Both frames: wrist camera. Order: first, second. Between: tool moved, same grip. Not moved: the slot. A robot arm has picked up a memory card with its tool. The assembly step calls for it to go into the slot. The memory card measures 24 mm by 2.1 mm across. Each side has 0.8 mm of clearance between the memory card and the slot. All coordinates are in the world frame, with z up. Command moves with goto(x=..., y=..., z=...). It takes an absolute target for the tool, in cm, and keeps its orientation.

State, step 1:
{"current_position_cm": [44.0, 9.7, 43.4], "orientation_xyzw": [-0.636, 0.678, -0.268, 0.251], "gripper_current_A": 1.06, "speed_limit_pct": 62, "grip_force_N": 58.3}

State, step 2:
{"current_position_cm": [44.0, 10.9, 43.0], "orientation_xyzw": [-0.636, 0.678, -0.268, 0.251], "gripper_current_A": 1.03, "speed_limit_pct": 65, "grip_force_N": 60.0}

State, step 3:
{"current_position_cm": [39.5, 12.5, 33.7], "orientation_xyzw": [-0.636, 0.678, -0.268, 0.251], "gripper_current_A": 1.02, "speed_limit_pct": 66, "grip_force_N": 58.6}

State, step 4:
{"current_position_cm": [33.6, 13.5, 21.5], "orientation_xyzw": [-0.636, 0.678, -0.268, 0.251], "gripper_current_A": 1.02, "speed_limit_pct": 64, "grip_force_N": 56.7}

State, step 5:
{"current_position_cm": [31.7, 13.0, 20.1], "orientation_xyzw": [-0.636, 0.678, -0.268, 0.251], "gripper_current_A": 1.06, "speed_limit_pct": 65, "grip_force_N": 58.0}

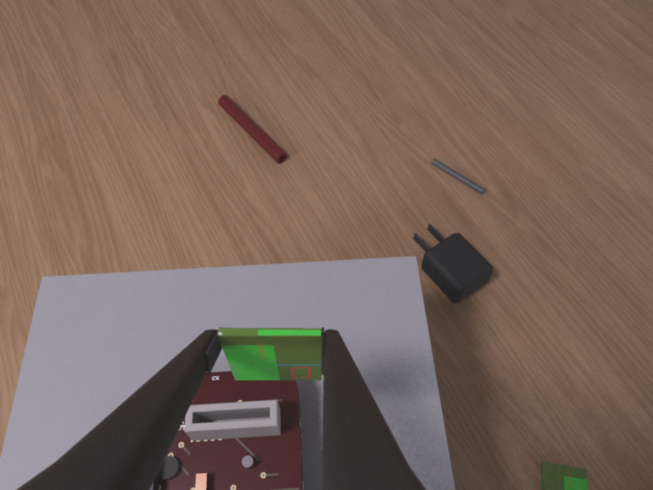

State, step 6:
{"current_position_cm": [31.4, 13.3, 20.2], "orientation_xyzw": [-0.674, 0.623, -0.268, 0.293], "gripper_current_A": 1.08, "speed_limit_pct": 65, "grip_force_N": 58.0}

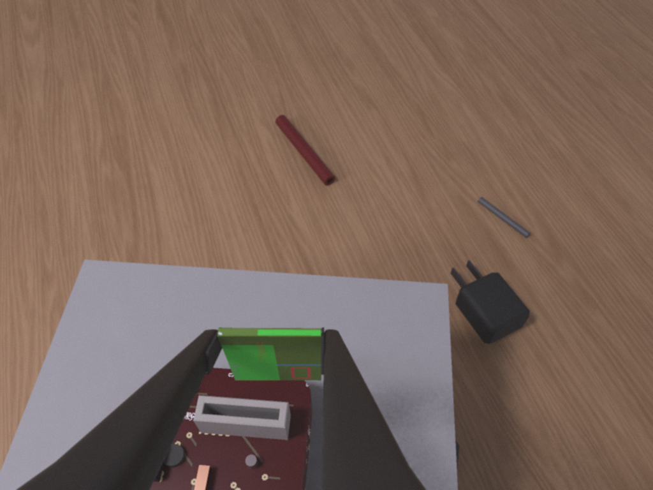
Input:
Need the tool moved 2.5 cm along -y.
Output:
goto(x=31.4, y=10.8, z=20.2)
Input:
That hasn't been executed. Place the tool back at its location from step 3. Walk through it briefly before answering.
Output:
Now at [31.4, 13.3, 20.2]
Move by [8.1, -0.8, 13.5]
x: 31.4 + 8.1 = 39.5
y: 13.3 - 0.8 = 12.5
z: 20.2 + 13.5 = 33.7
So: goto(x=39.5, y=12.5, z=33.7)
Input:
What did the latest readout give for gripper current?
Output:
1.08 A
